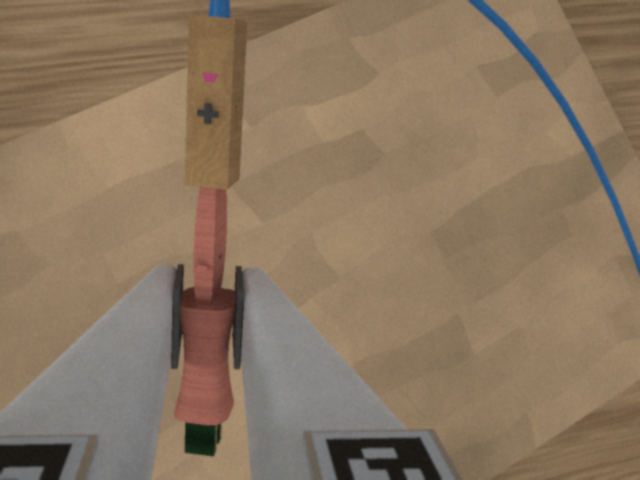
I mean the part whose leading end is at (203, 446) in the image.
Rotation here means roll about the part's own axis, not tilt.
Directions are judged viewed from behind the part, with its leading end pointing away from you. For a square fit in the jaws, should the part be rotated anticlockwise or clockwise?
anticlockwise
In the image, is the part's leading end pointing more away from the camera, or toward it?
away
